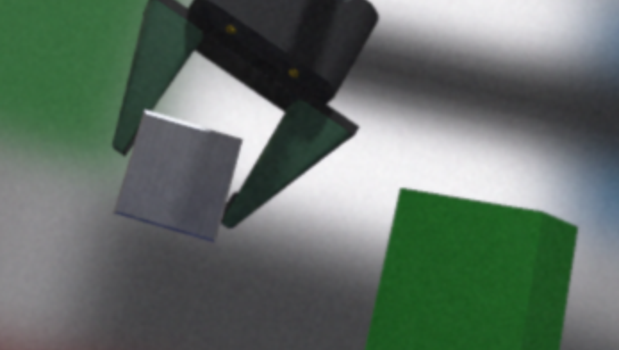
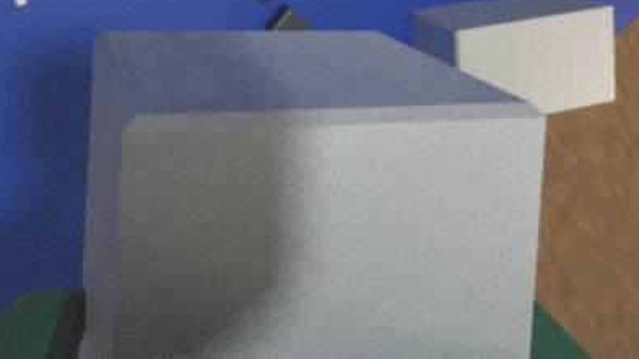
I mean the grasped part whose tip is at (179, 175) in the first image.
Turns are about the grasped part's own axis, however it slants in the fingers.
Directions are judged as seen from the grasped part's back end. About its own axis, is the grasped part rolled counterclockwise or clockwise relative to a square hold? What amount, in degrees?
18° clockwise
